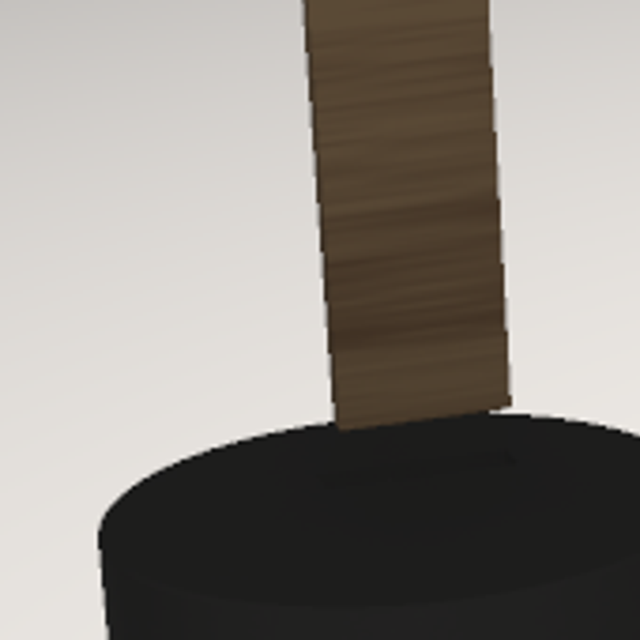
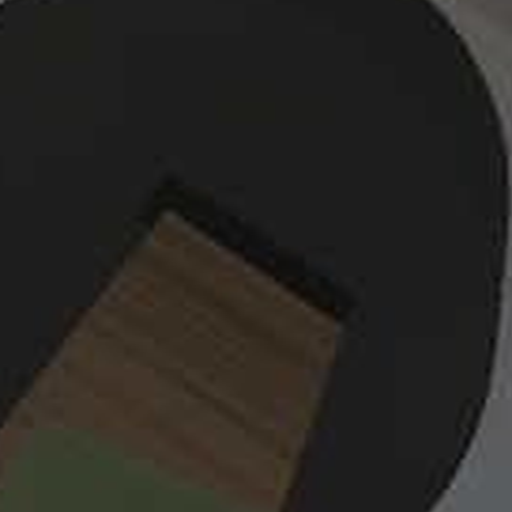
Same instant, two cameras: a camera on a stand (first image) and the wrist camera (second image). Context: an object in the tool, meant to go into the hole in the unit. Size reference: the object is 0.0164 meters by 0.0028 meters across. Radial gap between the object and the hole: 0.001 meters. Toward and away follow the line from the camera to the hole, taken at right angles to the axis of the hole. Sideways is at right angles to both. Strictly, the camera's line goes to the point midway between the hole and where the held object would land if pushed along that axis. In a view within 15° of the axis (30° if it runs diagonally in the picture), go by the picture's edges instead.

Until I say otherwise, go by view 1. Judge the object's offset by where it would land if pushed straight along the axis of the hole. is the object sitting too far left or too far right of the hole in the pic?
too far right
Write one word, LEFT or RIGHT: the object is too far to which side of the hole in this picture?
RIGHT
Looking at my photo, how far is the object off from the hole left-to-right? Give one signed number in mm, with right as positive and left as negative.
+1 mm
